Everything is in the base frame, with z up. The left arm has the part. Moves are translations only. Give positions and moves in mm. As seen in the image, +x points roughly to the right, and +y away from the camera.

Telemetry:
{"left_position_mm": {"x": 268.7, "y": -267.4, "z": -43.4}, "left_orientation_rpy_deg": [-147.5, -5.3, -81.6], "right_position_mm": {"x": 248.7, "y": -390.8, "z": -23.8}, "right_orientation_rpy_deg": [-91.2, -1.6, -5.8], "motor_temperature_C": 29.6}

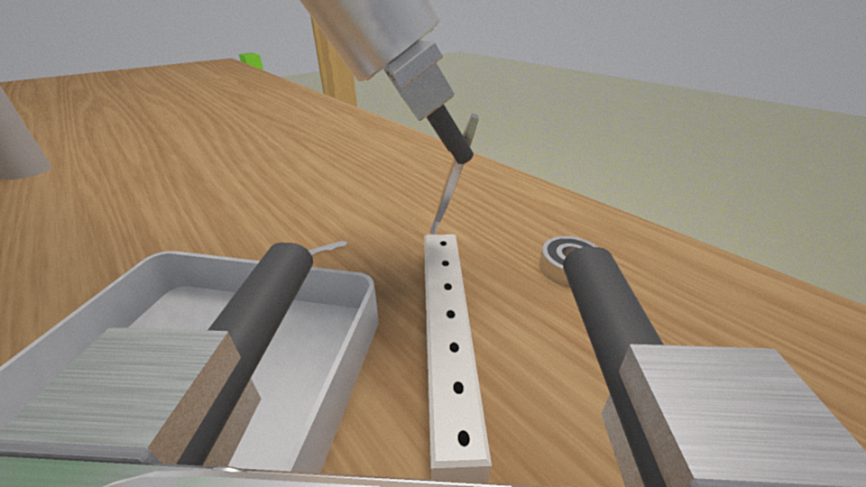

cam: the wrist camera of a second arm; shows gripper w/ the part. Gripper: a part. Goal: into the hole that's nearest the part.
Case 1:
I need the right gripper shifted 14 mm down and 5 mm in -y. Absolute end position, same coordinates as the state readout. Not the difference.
{"x": 248.7, "y": -395.8, "z": -37.8}
